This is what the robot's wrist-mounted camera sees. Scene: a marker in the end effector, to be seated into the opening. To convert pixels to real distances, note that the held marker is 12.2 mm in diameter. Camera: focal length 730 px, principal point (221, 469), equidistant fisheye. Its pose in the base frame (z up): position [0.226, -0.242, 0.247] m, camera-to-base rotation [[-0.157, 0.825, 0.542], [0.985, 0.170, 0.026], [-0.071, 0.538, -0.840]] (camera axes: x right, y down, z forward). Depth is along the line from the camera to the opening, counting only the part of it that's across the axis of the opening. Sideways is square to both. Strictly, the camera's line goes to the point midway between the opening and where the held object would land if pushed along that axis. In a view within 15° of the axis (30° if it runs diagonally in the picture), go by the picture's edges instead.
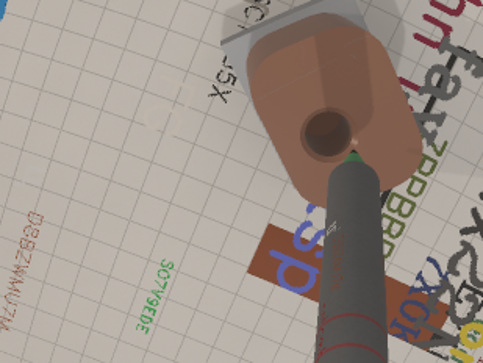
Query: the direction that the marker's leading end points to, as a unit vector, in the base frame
[-0.28, 0.04, -0.96]
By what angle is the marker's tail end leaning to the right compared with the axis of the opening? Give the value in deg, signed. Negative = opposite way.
-11
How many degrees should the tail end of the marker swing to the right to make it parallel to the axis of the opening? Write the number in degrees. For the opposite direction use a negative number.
11
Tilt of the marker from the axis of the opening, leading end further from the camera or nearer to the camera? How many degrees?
2° nearer
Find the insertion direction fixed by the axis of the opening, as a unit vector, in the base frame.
[-0.13, -0.09, -0.99]
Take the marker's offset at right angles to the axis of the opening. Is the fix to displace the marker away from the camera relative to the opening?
No
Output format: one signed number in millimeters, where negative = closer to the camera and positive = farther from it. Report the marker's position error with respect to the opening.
5.3
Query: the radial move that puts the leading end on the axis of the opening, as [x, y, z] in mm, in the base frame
[-1.7, -6.0, 0.8]
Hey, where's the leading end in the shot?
(353, 151)
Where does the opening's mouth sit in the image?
(329, 135)
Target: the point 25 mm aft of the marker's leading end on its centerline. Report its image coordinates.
(353, 193)
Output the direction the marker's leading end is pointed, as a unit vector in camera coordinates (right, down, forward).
[0.15, -0.74, 0.66]
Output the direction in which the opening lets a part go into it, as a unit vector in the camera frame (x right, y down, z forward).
[0.00, -0.65, 0.76]
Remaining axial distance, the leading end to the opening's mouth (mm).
5.7 mm
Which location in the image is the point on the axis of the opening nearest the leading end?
(332, 141)
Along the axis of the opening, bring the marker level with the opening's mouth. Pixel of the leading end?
(350, 145)
